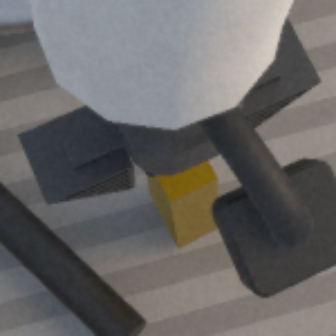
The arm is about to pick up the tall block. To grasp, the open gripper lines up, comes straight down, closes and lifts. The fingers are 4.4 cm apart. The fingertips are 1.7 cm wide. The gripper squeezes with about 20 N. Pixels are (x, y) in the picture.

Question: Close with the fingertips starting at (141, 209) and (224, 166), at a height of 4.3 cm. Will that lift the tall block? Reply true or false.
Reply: true
